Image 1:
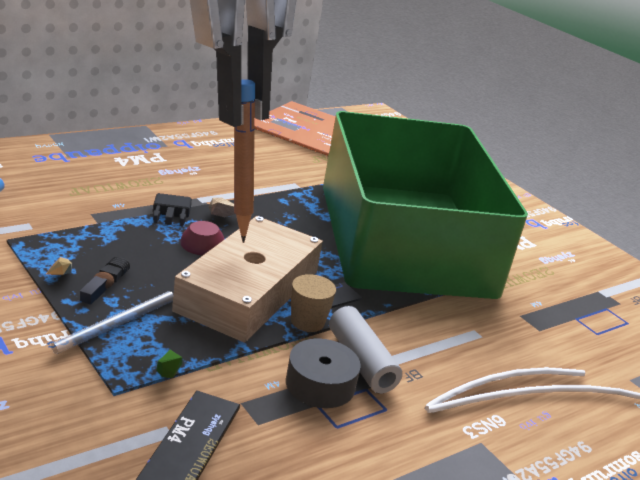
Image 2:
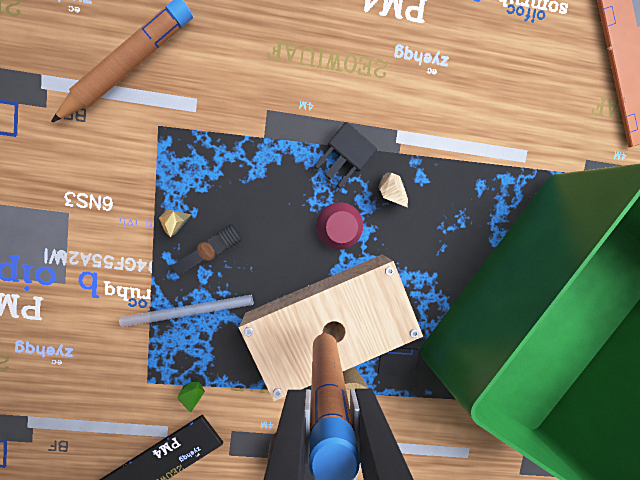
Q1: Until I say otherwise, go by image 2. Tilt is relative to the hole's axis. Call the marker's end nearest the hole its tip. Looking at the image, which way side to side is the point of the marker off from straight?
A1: Right

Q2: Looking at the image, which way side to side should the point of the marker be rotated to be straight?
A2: Left

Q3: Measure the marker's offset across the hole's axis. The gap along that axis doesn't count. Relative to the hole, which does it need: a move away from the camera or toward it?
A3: away

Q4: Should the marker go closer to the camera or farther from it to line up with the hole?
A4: Farther

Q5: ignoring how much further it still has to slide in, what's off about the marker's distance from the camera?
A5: it's too close

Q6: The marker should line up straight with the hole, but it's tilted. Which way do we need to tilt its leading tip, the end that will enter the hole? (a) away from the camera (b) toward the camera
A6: b

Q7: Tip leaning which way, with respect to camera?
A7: Away from the camera.

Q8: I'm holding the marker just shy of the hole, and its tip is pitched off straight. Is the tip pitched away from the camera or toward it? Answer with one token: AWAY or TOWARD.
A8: AWAY

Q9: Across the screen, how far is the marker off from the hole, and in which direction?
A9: 6.8 mm to the left

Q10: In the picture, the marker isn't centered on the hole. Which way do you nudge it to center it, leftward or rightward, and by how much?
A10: Rightward, 6.8 mm

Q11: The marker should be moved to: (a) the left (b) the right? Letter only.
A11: b
